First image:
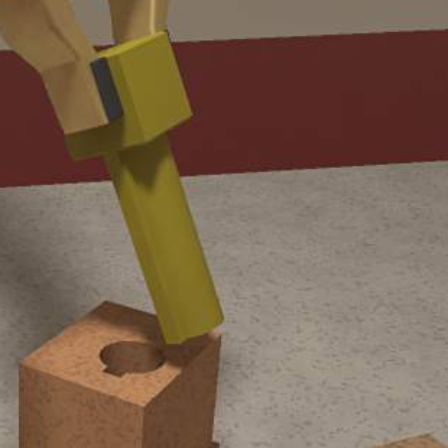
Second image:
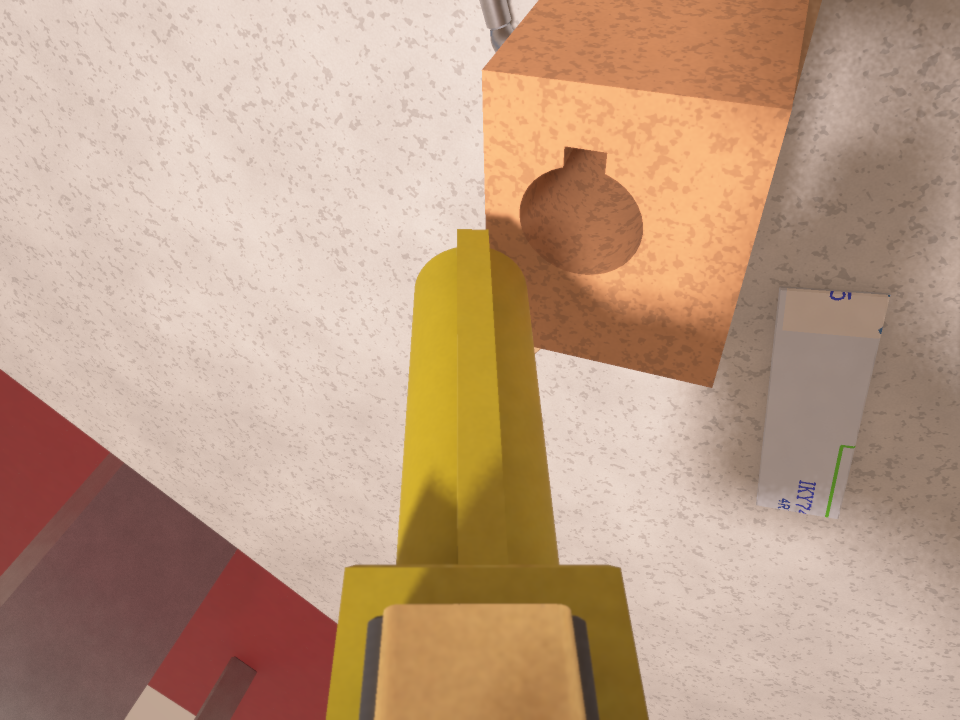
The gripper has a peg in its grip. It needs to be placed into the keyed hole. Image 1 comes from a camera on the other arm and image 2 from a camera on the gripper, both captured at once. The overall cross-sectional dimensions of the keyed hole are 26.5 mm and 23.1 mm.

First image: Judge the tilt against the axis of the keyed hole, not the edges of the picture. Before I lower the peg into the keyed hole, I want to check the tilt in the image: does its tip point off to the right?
Yes
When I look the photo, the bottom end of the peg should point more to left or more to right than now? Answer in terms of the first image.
left
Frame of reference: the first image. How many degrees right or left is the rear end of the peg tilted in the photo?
21° left.
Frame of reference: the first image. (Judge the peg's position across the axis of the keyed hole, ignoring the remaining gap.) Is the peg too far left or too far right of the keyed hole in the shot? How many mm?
Right, 20.0 mm
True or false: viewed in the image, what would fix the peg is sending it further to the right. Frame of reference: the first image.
False
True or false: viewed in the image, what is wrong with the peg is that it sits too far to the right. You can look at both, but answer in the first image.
True
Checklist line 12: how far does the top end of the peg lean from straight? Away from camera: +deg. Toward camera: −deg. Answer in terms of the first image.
7°
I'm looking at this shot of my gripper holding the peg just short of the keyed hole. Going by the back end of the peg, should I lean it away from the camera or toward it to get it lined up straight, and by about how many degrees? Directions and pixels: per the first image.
Toward the camera, 7°
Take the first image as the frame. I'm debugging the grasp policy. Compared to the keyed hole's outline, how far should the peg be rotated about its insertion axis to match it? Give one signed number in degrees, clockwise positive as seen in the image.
-3°
